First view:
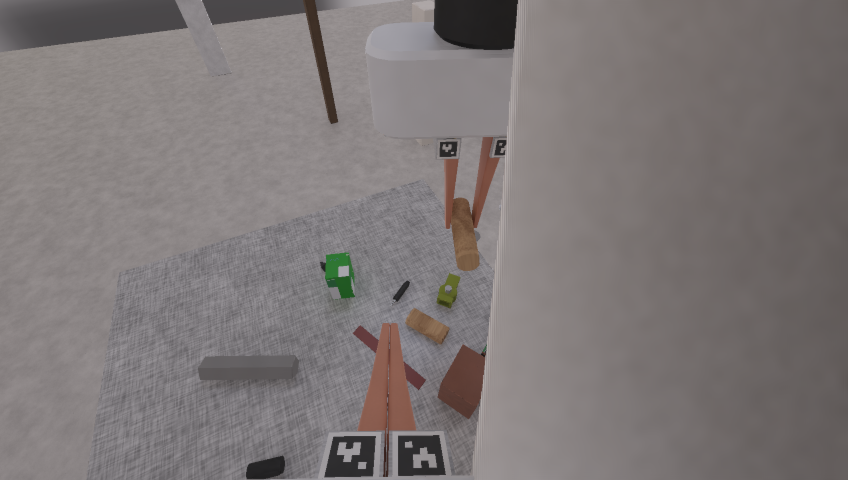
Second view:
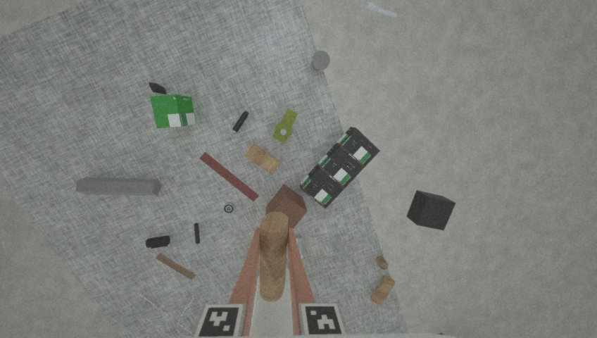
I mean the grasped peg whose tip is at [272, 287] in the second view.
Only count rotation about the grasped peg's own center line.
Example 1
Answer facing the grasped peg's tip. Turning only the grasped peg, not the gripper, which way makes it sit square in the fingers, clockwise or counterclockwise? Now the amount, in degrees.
Clockwise, 11°
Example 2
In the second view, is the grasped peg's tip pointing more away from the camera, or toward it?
Away
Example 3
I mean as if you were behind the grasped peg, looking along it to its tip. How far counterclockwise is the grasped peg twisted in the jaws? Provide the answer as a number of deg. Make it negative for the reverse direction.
-11
